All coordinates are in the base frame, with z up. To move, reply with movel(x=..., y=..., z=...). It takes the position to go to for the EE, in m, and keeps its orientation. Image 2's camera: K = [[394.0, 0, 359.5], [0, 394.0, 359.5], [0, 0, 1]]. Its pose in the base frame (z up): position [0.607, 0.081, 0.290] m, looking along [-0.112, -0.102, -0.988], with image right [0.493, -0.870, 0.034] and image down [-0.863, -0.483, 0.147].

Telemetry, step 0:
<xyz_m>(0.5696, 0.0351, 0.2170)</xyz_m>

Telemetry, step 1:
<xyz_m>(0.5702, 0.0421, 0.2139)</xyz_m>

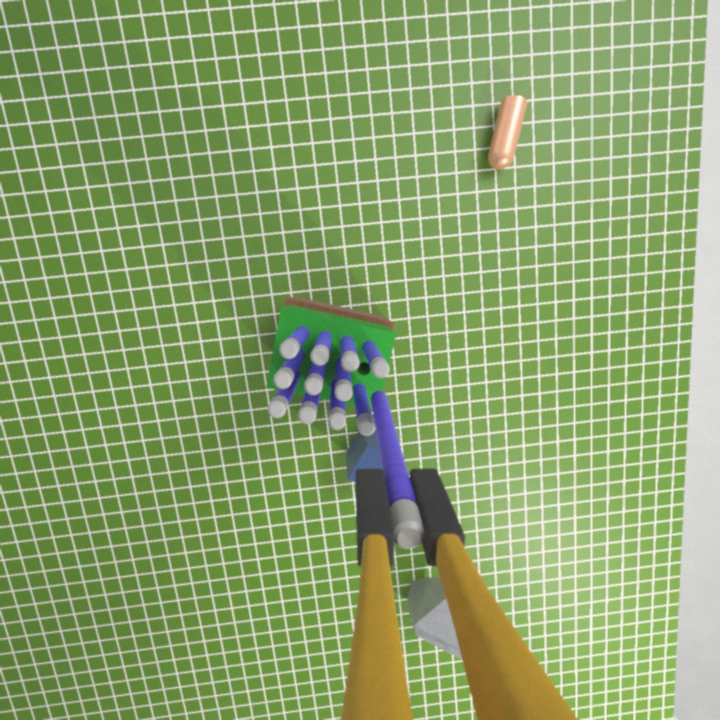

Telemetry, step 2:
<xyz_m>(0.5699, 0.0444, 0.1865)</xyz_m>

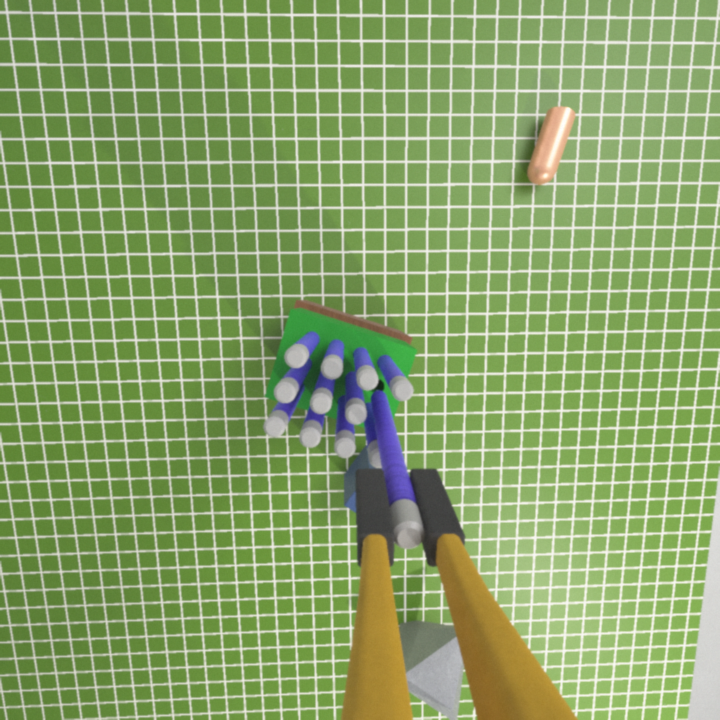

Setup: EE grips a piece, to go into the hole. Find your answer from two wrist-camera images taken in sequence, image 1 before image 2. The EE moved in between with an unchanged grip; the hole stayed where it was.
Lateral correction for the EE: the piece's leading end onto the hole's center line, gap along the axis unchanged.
movel(x=0.5702, y=0.0438, z=0.1865)
